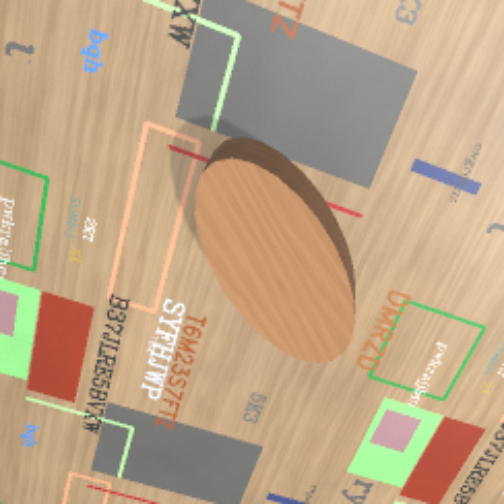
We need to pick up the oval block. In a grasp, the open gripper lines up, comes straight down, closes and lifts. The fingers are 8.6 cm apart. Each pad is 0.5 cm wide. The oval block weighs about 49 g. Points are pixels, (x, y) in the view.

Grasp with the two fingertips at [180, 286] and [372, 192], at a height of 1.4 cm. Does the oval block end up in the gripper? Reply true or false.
true
